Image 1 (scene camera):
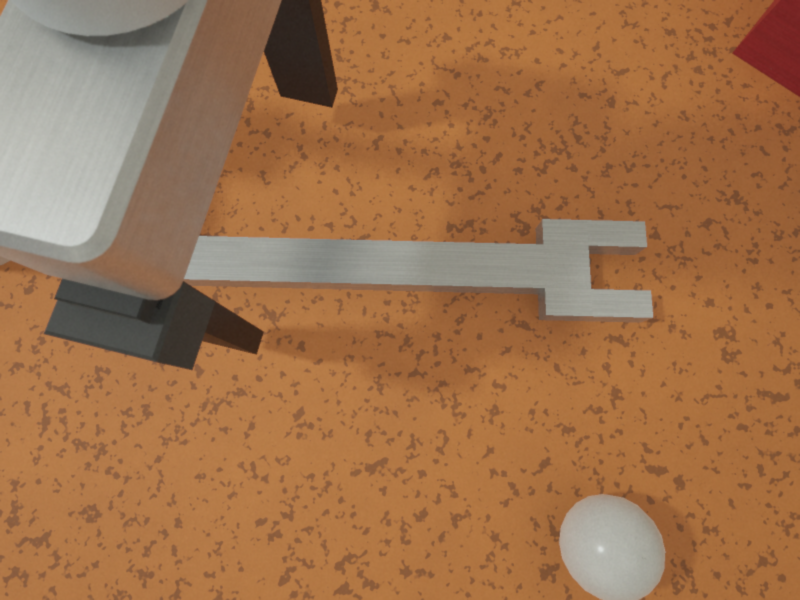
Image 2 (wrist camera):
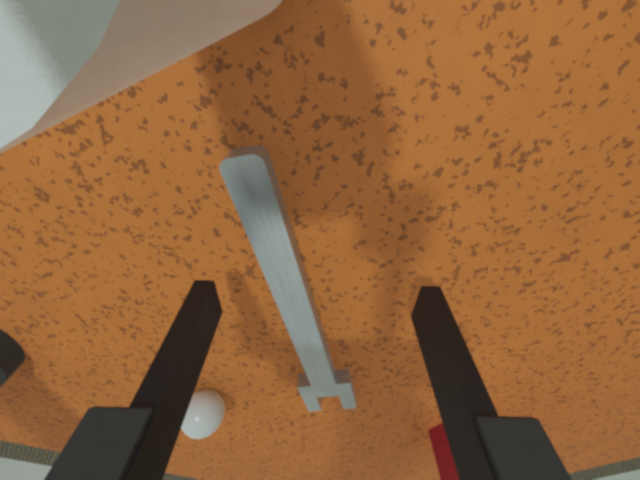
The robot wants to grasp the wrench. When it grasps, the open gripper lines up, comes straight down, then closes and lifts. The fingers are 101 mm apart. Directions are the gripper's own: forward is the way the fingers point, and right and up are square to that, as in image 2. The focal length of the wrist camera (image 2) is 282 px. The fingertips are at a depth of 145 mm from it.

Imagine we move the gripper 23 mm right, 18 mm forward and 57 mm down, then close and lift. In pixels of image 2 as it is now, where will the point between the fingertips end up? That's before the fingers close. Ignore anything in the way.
(349, 334)

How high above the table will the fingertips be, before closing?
6 mm

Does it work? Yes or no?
Yes
